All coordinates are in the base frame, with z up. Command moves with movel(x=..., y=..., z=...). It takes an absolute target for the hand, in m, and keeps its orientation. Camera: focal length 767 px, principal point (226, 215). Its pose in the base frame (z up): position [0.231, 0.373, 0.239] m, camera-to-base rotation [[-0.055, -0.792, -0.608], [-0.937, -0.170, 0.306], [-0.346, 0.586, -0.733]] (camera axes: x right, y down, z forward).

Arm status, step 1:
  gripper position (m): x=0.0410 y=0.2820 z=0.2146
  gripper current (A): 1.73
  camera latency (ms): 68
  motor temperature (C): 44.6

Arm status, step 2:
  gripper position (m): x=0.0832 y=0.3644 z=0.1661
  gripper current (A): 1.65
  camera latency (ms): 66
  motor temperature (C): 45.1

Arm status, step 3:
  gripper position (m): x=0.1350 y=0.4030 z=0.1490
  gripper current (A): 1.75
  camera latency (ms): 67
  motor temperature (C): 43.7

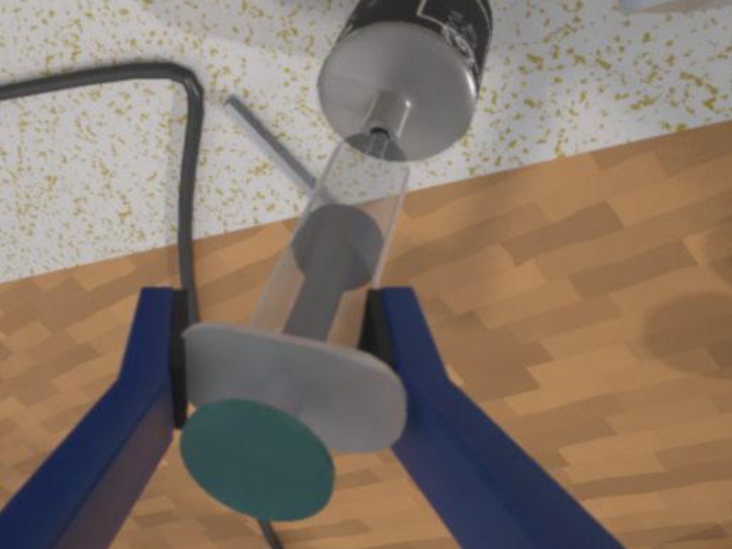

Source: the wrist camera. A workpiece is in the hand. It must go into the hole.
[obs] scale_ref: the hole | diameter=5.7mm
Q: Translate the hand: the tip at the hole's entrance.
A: movel(x=0.1337, y=0.4040, z=0.1465)
